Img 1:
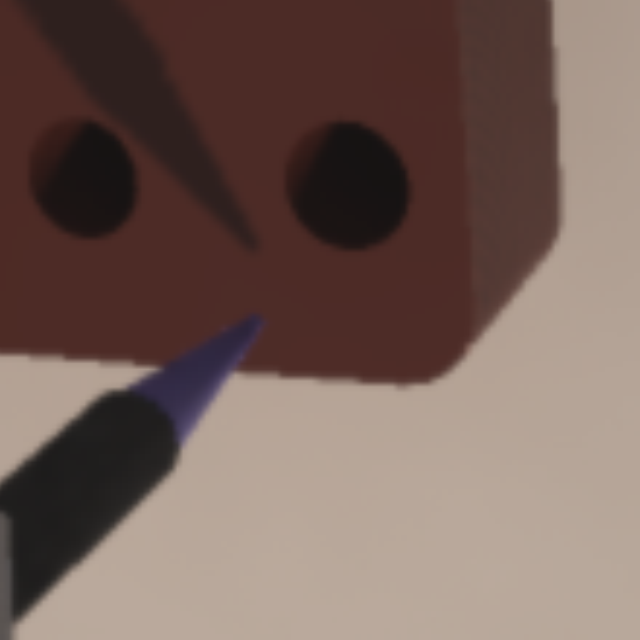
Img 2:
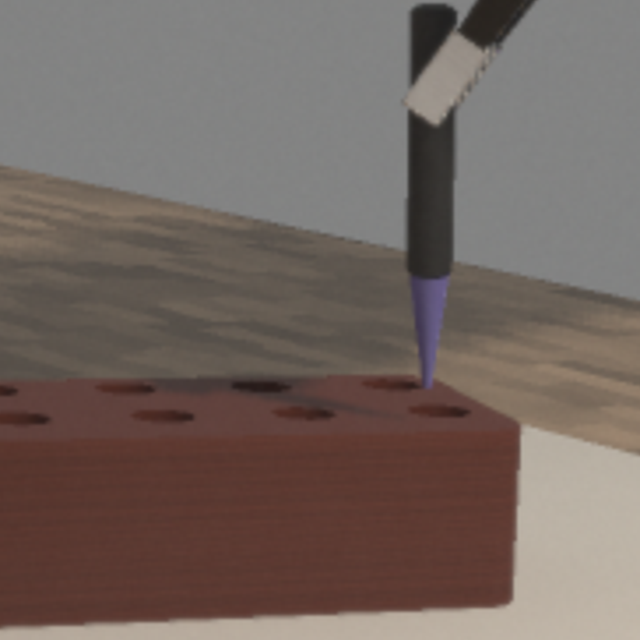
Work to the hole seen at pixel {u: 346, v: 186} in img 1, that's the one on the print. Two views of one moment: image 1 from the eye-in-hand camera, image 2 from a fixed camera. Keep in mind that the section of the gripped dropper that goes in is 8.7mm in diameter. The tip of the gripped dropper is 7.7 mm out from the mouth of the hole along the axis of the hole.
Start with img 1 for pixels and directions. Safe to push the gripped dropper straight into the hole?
Not yet. Tilt the gripped dropper's tail end 3° right and 6° up in the image, pivoting on its leading end. Move the gripped dropper 6.3 mm right and 13.9 mm up in the image. Then slide it straight in.
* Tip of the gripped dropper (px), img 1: (256, 321)
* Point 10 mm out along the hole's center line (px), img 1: (312, 212)
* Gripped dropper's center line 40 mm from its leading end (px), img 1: (56, 507)
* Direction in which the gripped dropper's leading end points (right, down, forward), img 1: [0.57, -0.36, 0.74]
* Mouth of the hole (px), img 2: (439, 411)
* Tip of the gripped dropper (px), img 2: (426, 387)
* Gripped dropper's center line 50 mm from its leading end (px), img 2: (431, 161)
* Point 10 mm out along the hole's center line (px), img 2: (441, 366)
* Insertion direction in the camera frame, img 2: [-0.05, 1.00, 0.05]
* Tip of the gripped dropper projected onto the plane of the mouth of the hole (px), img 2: (425, 423)
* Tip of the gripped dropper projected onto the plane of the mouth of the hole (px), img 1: (283, 298)
